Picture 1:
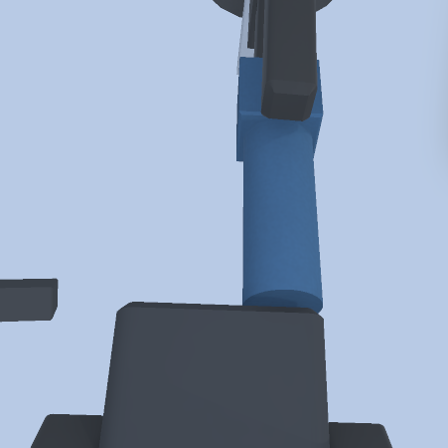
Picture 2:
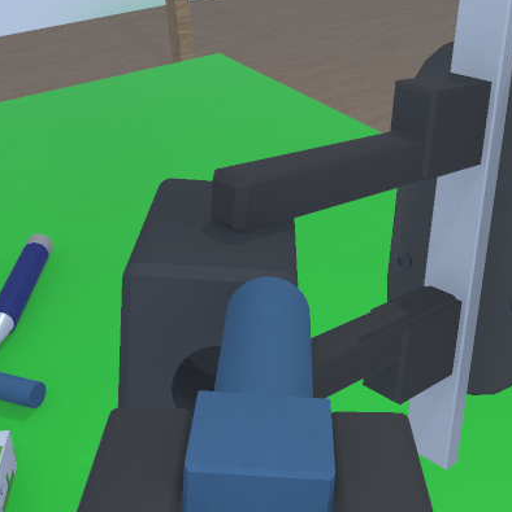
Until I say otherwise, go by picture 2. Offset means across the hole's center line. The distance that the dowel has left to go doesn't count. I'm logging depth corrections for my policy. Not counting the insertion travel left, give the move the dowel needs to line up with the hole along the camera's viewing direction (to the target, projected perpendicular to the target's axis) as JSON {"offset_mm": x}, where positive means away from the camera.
{"offset_mm": 14.8}
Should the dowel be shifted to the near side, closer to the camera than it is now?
No
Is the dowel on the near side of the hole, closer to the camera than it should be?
Yes
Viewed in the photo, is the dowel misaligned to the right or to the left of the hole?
Right
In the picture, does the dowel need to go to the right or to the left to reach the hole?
It needs to go to the left.
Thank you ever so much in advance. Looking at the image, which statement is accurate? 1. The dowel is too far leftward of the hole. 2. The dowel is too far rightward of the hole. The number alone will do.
2
